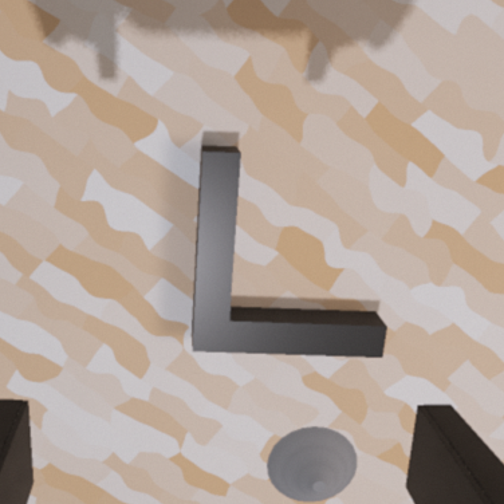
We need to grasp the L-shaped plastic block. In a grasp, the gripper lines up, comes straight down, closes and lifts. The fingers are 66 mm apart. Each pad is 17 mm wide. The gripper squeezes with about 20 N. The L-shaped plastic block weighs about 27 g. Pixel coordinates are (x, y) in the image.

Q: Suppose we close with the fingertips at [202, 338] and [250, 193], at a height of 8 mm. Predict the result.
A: A finger hits the L-shaped plastic block on the way in.
